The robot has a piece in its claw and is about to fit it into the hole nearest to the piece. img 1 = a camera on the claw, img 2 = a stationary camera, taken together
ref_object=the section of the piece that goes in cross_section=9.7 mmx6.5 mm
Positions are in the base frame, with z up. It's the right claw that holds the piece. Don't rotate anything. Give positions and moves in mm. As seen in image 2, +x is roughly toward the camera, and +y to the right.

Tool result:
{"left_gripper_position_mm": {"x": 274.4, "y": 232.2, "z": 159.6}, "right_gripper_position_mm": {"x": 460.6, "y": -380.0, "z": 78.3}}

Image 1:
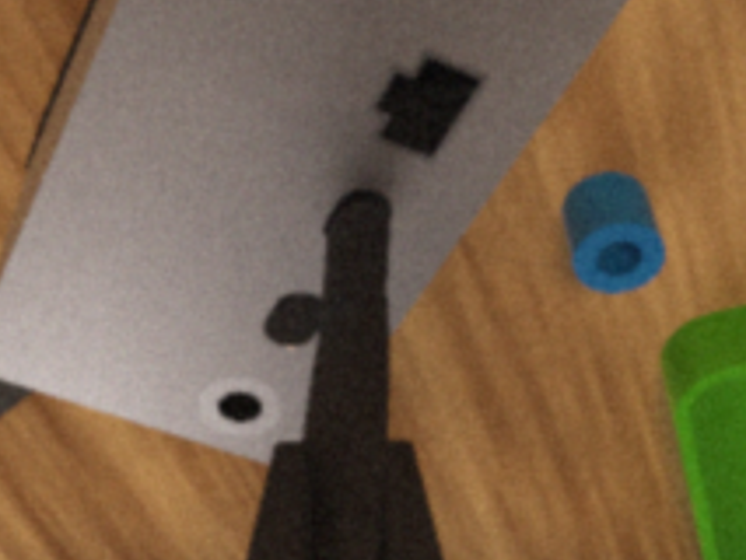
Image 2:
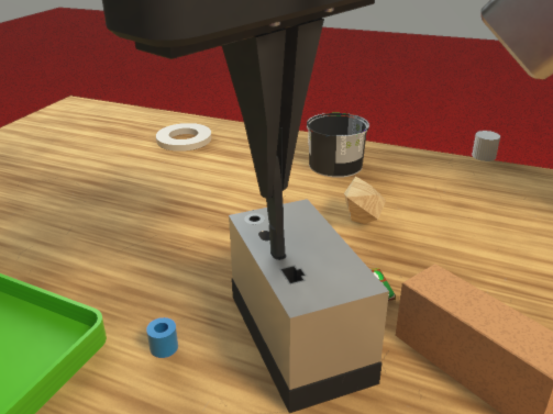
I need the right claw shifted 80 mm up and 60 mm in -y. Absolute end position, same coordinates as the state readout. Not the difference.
{"x": 460.6, "y": -440.0, "z": 158.3}
